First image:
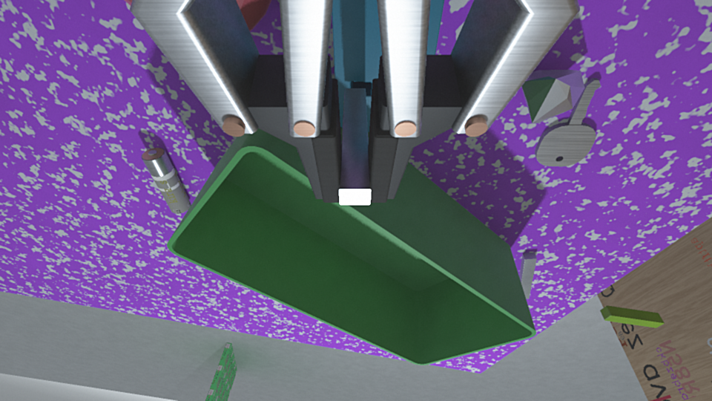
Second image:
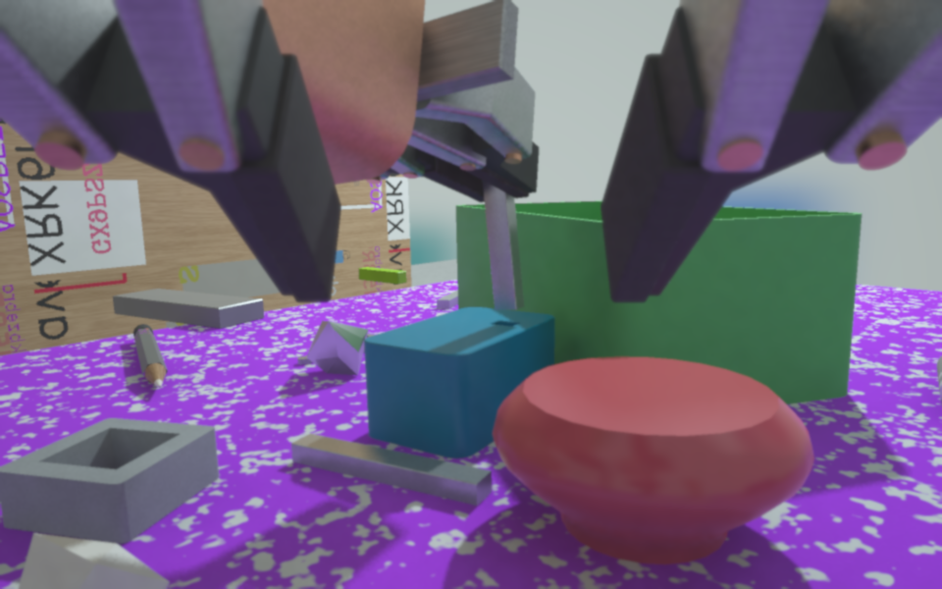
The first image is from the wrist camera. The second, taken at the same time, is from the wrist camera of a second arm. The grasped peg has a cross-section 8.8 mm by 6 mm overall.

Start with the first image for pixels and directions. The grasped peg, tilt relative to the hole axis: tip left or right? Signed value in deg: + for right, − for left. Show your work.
Tip at [355, 95]
50 mm back along its center line: [355, 170]
If it were straight, that would be at [340, 170]
The difference has a component of 14.3 px right
At about 3.21 px/mm, that's 14.3 / 3.21 = 4.5 mm
Its rear end leans asin(4.5 / 50) = 5° that way, so its tip points left
So: -5
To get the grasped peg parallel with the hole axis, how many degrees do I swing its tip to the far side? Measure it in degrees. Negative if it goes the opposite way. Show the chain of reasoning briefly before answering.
Tip at [355, 95]
50 mm back along its center line: [355, 170]
If it were straight, that would be at [340, 170]
The difference has a component of 2.6 px to the near side
At about 2.47 px/mm, that's 2.6 / 2.47 = 1.1 mm
Its rear end leans asin(1.1 / 50) = 1° that way, so its tip points to the far side
So: -1
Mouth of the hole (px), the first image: [360, 89]
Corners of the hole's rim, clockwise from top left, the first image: [350, 81], [371, 82], [371, 96], [350, 95]
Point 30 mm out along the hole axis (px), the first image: [354, 126]
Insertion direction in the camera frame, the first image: [0.09, -0.70, 0.71]
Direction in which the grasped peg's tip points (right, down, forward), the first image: [0.00, -0.70, 0.72]
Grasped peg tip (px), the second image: [509, 308]
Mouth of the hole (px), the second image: [504, 323]
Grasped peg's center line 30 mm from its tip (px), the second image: [501, 222]
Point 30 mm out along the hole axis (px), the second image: [503, 238]
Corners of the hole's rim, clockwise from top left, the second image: [489, 323], [498, 320], [520, 322], [511, 326]
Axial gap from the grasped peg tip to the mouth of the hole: 5.6 mm
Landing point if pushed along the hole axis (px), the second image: [509, 323]
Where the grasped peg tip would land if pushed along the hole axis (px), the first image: [356, 89]
